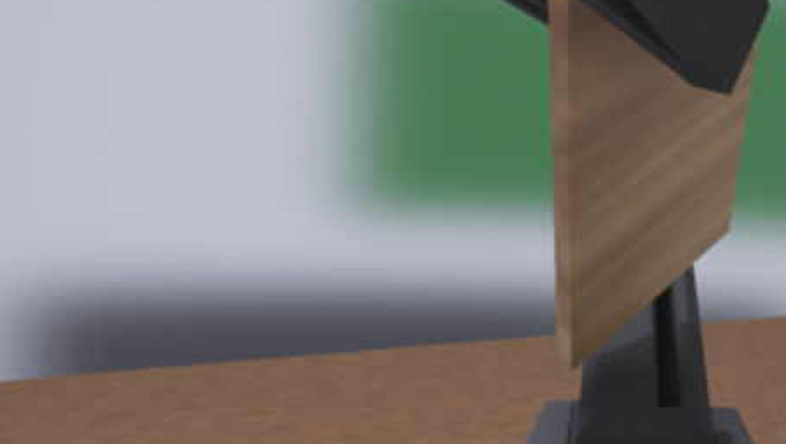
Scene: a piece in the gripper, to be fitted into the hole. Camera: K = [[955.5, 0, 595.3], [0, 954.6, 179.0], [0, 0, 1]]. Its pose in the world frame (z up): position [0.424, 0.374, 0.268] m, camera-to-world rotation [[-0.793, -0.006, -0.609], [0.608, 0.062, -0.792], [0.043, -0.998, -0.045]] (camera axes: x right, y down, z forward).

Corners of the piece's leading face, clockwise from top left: (557, 363), (715, 224), (728, 232), (570, 373)

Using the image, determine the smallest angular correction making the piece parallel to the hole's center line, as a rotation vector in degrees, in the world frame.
[15, -11, 0]
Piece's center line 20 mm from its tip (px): (656, 194)
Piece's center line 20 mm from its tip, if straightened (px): (654, 168)
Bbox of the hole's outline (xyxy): [653, 268, 680, 405]
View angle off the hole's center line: 58 degrees

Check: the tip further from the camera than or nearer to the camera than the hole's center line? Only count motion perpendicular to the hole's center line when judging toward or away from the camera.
Further

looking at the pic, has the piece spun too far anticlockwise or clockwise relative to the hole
clockwise

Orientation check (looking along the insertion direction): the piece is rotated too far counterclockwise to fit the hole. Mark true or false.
False
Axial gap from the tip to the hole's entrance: 5 mm

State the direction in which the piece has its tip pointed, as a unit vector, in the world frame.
[-0.40, -0.49, -0.77]
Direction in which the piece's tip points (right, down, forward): [-0.01, 0.74, 0.67]

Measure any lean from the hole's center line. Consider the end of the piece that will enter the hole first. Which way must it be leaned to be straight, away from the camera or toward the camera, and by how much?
Toward the camera, 19°
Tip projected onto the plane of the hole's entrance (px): (647, 321)
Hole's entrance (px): (665, 328)

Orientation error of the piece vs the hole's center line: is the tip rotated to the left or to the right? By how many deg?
1 degree left
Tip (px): (648, 293)
